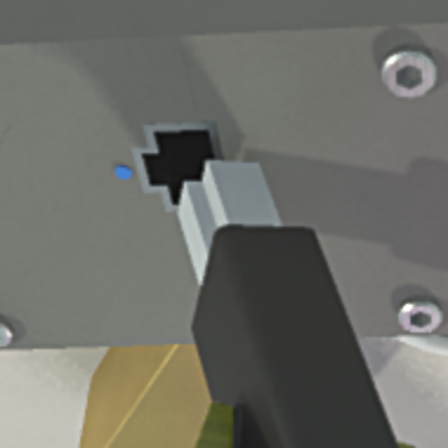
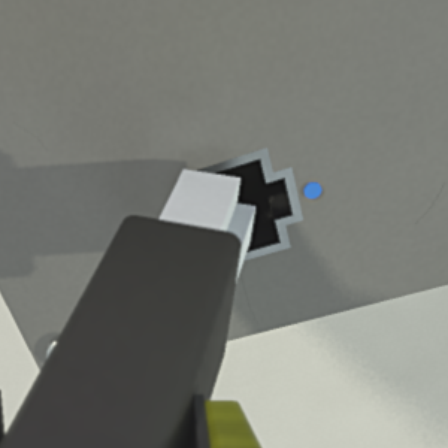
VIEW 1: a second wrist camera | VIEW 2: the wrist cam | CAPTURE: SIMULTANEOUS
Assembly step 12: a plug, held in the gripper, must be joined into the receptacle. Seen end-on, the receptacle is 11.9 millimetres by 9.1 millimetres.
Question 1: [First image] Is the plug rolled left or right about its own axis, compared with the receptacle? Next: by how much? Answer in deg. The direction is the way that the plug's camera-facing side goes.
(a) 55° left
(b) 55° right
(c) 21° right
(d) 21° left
c
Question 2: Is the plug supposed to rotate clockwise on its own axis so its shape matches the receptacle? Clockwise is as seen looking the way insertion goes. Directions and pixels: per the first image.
No
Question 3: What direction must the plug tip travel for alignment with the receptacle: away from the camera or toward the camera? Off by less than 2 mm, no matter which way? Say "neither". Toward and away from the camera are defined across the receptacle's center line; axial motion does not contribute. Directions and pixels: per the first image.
neither
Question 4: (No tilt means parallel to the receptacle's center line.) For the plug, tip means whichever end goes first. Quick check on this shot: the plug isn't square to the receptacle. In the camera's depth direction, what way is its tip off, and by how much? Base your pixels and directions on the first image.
Away from the camera, 4°
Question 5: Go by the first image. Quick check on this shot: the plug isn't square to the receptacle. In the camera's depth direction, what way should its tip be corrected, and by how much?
Toward the camera, 4°
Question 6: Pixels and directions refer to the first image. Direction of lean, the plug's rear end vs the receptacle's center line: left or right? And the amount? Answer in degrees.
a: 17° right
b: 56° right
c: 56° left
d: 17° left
a
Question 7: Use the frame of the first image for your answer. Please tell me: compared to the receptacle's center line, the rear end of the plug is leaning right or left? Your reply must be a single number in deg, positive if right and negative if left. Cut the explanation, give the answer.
+17
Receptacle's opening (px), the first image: [189, 168]
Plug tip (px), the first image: [223, 198]
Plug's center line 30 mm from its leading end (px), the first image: [281, 371]
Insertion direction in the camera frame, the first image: [0.01, -0.82, 0.57]
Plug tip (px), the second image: [207, 215]
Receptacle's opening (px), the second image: [243, 210]
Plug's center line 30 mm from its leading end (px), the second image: [137, 383]
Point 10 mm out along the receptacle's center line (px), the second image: [252, 250]
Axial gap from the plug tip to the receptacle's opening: 3.1 mm
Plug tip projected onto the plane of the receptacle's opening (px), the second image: [205, 204]
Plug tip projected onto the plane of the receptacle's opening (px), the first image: [225, 181]
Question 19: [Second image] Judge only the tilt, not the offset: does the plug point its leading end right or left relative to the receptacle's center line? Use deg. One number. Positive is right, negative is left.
+17
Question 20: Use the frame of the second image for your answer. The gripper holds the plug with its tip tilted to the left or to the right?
The tip is tilted to the right.
